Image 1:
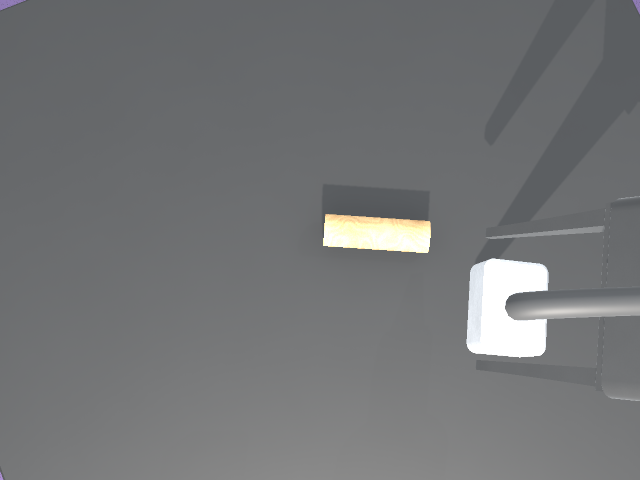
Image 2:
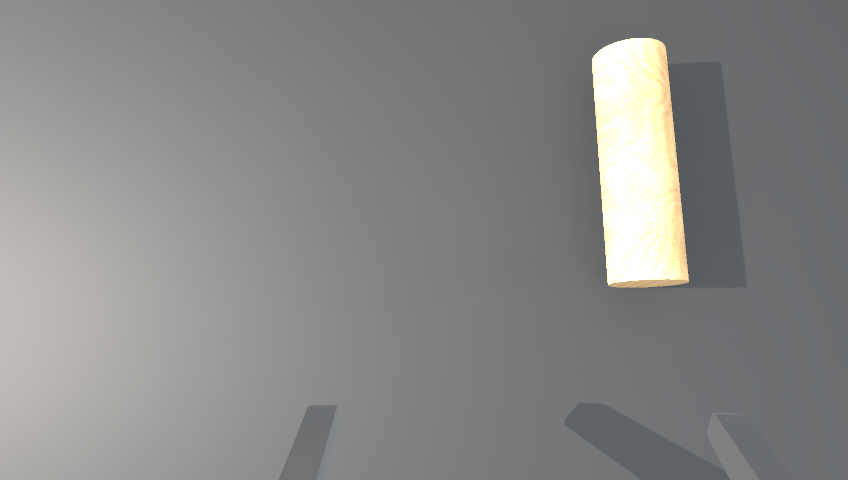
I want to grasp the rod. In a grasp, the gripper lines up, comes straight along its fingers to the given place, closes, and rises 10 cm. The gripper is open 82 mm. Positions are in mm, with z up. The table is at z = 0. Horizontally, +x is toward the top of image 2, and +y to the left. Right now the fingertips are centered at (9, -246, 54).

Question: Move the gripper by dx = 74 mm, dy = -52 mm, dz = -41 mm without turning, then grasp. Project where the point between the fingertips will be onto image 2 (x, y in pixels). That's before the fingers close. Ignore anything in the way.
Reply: (661, 159)

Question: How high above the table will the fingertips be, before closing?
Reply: 13 mm

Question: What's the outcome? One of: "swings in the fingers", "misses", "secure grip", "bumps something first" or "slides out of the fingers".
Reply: secure grip

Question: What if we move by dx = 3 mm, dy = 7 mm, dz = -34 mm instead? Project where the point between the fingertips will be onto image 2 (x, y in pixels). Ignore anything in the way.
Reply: (480, 394)

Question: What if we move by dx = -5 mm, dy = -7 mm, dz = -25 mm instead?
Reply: (538, 427)

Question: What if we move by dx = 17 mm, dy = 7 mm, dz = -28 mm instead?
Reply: (480, 343)

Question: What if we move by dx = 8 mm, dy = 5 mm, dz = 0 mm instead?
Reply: (500, 382)
